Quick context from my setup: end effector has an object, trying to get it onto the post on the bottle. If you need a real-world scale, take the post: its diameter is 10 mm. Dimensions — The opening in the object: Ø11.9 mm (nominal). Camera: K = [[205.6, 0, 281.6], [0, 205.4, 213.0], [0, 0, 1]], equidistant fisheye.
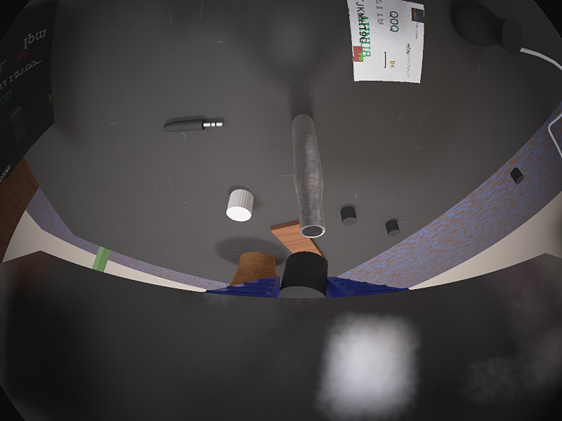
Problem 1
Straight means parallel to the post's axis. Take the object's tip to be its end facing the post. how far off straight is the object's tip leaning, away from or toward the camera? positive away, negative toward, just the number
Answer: +15°
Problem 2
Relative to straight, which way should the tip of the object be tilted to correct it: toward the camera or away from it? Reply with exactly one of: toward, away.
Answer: toward
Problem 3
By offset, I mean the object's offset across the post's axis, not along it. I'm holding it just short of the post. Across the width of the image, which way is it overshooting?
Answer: To the left.
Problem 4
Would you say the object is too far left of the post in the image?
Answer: Yes
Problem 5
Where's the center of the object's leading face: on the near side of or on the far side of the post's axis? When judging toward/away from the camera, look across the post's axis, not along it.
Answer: Far side
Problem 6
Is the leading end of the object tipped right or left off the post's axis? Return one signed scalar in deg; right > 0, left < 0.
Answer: 7
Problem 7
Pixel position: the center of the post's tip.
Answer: (312, 231)
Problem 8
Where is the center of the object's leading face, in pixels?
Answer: (307, 264)
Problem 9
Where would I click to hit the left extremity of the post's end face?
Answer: (299, 232)
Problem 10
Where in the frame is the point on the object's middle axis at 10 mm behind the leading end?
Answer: (303, 287)
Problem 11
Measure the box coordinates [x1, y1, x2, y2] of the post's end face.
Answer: [299, 224, 325, 237]
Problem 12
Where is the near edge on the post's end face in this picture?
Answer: (312, 224)
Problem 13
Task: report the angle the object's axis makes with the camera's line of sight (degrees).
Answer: 54°
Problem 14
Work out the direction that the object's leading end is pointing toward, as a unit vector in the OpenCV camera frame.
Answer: [0.19, -0.63, 0.75]
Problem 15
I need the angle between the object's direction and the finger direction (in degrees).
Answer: 35°
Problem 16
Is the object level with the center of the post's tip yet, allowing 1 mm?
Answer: No
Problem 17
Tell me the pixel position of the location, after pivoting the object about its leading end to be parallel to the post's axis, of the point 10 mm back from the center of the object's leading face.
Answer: (307, 290)
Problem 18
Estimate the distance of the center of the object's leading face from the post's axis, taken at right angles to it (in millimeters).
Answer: 2.9 mm
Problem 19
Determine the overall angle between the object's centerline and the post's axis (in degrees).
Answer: 17°
